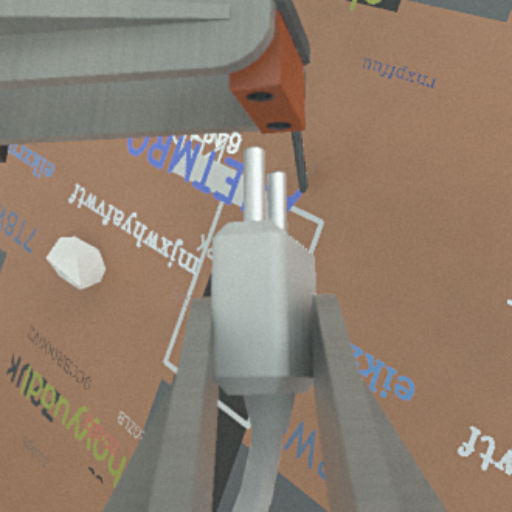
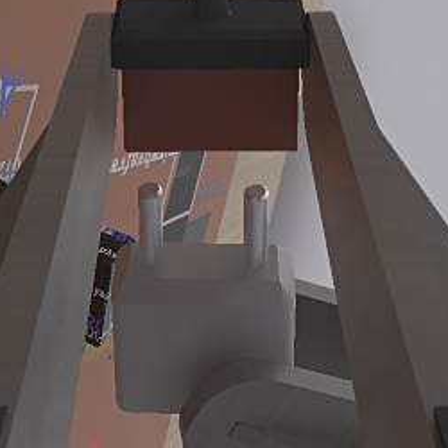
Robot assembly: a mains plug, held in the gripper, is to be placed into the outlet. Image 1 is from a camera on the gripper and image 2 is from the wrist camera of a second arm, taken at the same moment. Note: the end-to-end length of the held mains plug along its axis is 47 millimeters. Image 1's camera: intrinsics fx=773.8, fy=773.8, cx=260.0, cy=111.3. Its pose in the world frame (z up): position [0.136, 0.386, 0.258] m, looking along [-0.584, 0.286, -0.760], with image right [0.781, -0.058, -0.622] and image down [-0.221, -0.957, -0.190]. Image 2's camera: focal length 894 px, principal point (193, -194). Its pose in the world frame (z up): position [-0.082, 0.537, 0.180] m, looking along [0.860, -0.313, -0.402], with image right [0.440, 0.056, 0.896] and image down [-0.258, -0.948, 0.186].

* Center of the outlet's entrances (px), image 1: (270, 112)
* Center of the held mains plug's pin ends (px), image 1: (265, 161)
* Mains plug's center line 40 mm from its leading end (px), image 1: (269, 358)
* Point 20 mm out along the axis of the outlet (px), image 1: (271, 203)
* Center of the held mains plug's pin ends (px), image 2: (203, 189)
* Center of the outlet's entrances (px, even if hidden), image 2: (210, 133)
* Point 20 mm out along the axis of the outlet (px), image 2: (210, 227)
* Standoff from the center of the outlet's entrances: 10.6 mm
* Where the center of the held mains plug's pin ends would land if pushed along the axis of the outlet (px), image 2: (202, 138)
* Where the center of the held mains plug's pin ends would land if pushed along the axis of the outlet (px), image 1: (265, 114)
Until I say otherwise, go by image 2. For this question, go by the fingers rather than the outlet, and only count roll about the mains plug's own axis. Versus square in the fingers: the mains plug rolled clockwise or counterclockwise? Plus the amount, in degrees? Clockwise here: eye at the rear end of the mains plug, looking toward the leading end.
Counterclockwise, 15°
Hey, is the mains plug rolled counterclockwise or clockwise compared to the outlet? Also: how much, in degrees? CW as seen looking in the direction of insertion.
Counterclockwise, 2°
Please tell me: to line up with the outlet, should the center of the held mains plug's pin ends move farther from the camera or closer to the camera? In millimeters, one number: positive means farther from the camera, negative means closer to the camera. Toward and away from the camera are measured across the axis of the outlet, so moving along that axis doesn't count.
1.4
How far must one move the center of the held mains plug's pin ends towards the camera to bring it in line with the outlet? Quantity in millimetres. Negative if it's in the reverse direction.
-1.4
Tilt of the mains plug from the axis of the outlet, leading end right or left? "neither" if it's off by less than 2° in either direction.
neither
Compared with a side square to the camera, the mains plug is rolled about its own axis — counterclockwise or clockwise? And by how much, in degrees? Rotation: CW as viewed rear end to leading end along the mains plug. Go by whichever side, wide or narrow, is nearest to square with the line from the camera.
Counterclockwise, 2°
